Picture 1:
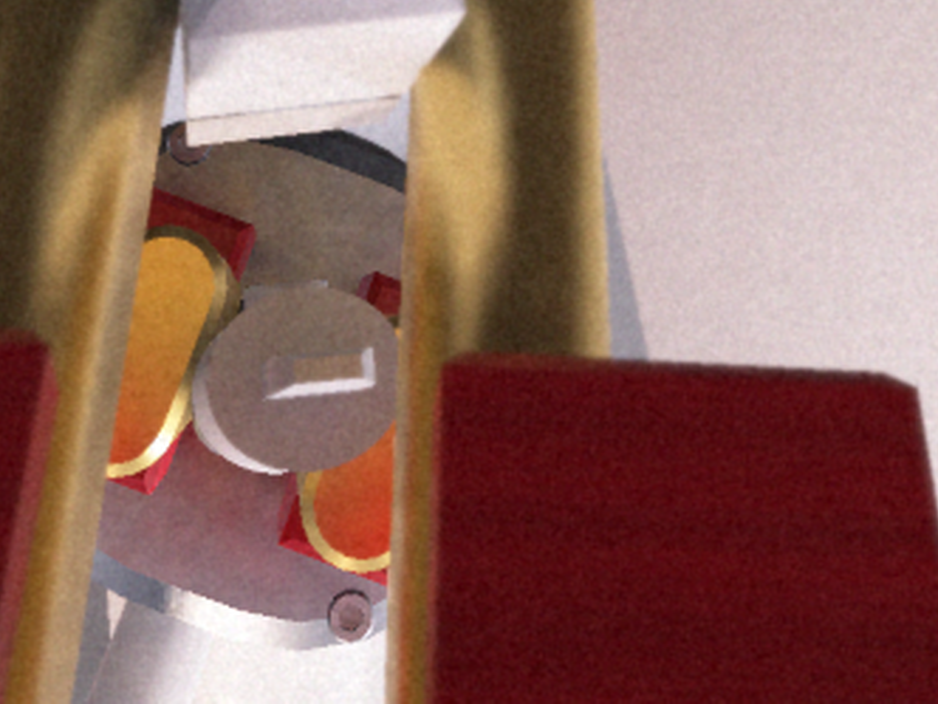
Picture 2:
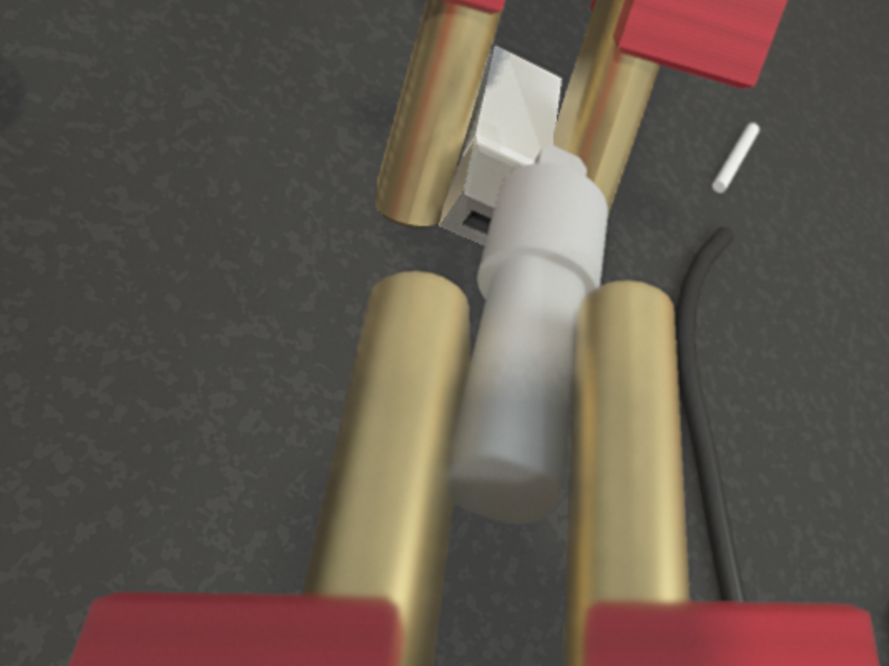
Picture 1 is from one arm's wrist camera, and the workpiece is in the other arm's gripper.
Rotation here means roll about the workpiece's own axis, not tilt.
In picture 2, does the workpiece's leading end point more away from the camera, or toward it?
away

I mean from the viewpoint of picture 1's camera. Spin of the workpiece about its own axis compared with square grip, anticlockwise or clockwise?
anticlockwise

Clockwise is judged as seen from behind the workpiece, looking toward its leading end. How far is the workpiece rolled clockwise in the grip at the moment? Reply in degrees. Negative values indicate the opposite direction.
25
